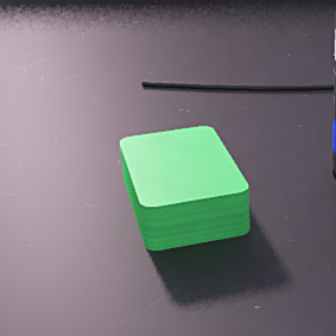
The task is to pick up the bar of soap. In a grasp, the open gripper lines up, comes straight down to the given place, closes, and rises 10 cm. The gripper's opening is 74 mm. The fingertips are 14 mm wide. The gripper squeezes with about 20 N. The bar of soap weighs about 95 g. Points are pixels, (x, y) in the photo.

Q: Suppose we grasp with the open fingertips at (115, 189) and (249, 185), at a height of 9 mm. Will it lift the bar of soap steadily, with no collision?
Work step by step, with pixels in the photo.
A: Way in: clear.
The fingers overlap it by 16 mm from their tips.
Width at the pads: 60 mm
Once gripped, the pads press on it about 15° from head-on.
Weight: about 95 g
Center of mass: (181, 183), 1 mm horizontally from the middle of where it's gripped
The pads can hold that.
Answer: Yes.
